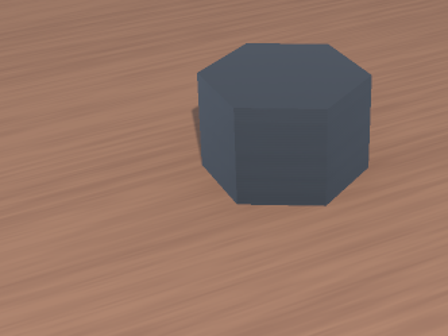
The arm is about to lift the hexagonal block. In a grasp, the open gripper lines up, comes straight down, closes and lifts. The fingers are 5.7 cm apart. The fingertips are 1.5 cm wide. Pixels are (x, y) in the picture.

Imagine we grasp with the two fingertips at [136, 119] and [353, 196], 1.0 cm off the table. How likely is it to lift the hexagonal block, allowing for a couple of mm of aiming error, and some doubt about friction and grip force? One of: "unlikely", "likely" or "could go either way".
could go either way
